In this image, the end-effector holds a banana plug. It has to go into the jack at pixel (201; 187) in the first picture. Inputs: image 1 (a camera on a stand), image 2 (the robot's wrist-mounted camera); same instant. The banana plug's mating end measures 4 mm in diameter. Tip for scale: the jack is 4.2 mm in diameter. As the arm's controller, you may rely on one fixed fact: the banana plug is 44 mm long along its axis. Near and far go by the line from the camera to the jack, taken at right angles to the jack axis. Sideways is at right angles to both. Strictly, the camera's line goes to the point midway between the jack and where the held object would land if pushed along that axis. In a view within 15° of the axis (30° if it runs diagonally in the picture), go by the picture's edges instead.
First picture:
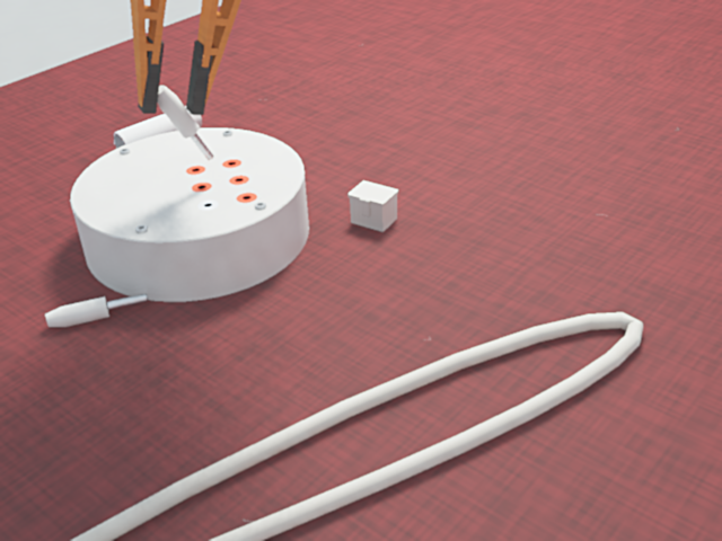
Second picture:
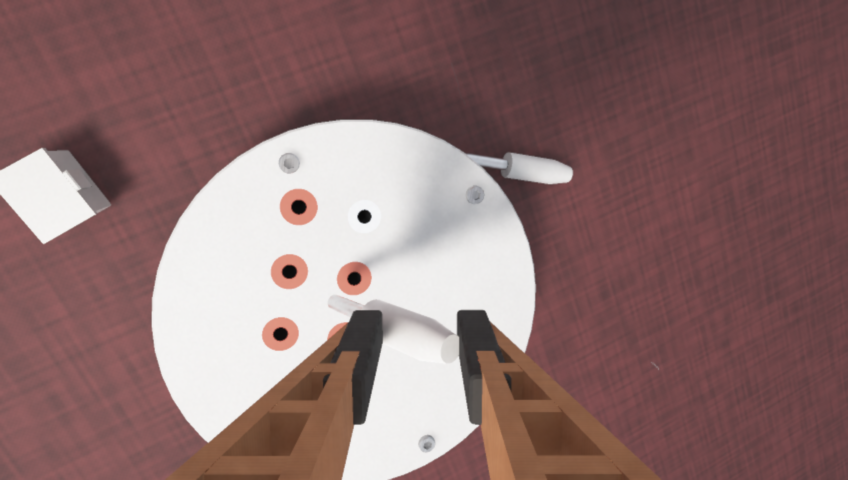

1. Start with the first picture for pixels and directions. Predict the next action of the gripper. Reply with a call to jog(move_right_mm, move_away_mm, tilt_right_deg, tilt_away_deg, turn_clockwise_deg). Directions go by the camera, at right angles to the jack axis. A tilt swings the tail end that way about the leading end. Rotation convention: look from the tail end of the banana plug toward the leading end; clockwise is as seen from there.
jog(-6.5, -4.3, 24, 9, 0)

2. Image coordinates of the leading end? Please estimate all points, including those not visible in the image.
(211, 158)

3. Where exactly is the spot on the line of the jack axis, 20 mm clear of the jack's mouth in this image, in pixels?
(195, 149)

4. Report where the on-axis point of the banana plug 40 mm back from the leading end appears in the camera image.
(163, 96)

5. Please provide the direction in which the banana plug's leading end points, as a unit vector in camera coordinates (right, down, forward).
[0.41, 0.60, 0.69]

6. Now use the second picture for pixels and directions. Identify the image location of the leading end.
(332, 301)

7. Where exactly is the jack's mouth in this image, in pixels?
(354, 278)

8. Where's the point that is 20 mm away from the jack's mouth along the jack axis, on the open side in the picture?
(366, 299)

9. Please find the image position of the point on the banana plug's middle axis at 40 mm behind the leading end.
(438, 344)

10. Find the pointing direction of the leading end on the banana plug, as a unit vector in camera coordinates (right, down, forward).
[-0.66, -0.12, 0.74]

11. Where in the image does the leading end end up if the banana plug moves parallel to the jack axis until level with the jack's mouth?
(328, 288)

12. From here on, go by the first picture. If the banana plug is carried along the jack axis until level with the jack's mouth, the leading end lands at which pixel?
(214, 180)

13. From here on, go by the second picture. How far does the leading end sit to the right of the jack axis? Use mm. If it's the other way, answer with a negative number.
-7.8

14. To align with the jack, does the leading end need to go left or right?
Right
